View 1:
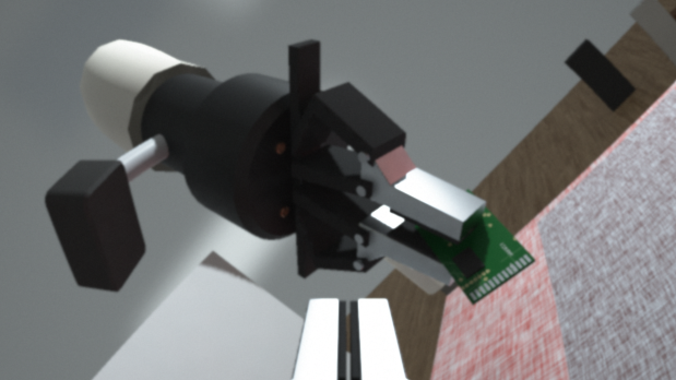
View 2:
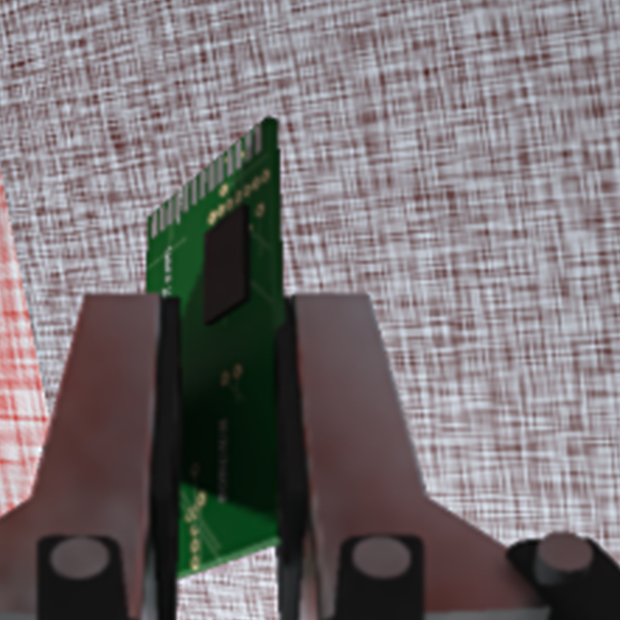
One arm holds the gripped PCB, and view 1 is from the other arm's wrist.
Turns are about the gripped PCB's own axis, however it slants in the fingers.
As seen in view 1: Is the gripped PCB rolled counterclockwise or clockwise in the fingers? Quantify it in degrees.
Counterclockwise, 32°

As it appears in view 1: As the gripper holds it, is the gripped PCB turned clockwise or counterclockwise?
Counterclockwise

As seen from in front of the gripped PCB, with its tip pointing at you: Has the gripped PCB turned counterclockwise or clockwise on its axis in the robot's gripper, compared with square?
Counterclockwise
